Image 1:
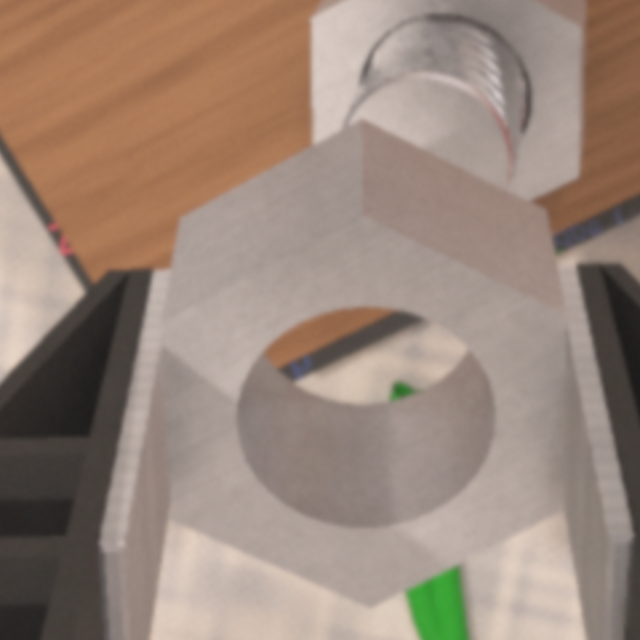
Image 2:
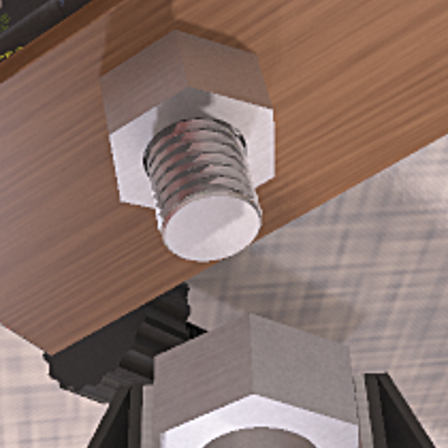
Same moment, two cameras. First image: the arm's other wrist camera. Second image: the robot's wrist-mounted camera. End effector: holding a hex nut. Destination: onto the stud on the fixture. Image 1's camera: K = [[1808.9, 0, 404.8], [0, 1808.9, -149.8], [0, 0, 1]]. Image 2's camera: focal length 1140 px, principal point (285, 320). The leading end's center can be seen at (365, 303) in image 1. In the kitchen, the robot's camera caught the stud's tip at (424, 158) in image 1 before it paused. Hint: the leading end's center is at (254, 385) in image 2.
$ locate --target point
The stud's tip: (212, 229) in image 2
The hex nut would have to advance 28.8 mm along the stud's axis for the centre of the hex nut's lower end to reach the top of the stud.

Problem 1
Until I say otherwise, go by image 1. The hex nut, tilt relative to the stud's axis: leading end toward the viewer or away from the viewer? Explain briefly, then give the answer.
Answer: Leading end at (365, 303)
10 mm back along its center line: (366, 386)
If it were straight, that would be at (342, 371)
The difference has a component of 7.8 px away from the viewer
At about 13.68 px/mm, that's 7.8 / 13.68 = 0.6 mm
Its rear end leans asin(0.6 / 10) = 3° that way, so its leading end points toward the viewer
Answer: Toward

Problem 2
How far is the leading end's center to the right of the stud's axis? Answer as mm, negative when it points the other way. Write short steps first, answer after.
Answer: Leading end at (365, 303), stud at (424, 158)
Gap along the axis ≈ 28.8 mm
Pushed straight on, it lands at (416, 155)
Its miss has a component of 8.8 px to the left
Scale that way ≈ 11.53 px/mm
Offset = 8.8 / 11.53 = 0.8 mm
Answer: -0.8

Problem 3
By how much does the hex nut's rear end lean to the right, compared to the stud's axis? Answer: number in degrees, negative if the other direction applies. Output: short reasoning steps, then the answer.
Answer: Leading end at (365, 303)
10 mm back along its center line: (366, 386)
If it were straight, that would be at (342, 371)
The difference has a component of 27.4 px to the right
At about 15.15 px/mm, that's 27.4 / 15.15 = 1.8 mm
Its rear end leans asin(1.8 / 10) = 10° that way, so its leading end points to the left
Answer: 10
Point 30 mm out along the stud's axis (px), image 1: (373, 314)
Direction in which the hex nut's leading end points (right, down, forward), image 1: [-0.02, -0.31, 0.95]
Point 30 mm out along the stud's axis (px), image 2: (250, 392)
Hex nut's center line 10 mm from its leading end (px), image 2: (257, 444)
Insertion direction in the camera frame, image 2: [-0.21, -0.78, 0.58]
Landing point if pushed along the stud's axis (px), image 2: (217, 229)
